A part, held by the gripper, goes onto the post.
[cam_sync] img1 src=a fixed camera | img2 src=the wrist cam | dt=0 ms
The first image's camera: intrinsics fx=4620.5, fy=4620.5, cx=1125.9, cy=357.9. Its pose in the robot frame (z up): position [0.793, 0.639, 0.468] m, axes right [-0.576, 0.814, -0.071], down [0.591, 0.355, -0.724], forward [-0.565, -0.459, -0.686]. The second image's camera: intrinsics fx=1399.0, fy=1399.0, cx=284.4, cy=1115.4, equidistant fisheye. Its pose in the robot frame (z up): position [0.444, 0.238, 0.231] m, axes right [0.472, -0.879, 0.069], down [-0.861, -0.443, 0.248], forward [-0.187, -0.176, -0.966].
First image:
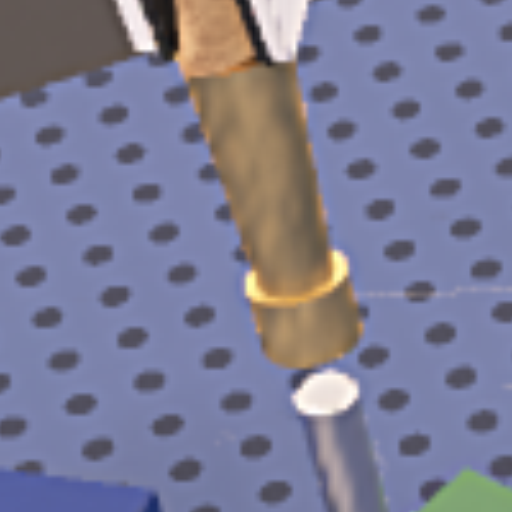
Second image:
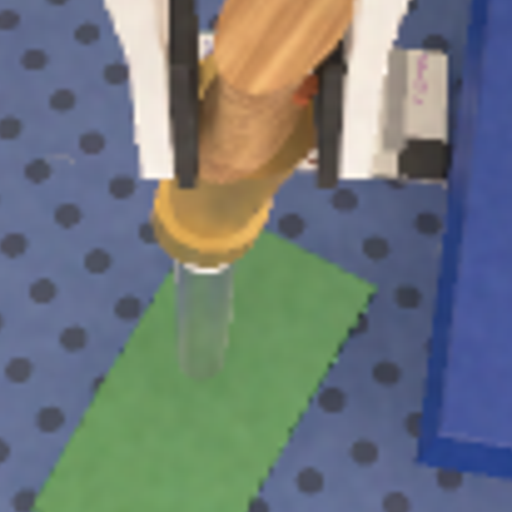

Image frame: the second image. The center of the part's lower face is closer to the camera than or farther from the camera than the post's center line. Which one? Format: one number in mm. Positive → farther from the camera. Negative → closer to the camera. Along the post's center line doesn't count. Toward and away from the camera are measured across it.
-0.1
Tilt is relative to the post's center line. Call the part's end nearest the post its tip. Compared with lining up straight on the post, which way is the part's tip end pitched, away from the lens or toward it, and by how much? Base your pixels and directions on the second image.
Away from the lens, 8°
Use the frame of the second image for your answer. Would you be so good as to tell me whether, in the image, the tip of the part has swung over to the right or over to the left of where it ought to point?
It has swung 4° over to the left.
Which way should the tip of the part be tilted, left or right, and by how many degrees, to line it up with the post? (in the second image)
Right, 4 degrees
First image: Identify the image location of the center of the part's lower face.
(313, 340)
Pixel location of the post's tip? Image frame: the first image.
(325, 390)
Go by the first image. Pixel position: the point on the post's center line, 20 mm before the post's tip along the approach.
(296, 280)
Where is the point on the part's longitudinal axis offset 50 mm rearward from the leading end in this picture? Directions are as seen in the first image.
(225, 16)
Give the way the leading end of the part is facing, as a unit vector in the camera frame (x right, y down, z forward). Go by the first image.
[0.12, 0.82, 0.56]
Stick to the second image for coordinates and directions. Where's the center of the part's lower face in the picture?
(206, 219)
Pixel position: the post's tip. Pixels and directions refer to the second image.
(206, 243)
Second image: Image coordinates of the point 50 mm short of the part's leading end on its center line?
(253, 98)
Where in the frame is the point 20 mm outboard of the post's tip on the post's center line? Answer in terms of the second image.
(209, 186)
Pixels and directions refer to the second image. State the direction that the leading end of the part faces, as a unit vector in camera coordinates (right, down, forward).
[-0.14, -0.38, 0.91]
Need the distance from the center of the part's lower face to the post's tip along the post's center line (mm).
9.1 mm
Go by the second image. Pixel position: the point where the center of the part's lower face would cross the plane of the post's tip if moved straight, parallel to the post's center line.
(205, 244)
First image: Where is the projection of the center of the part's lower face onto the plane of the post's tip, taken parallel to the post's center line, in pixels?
(326, 390)
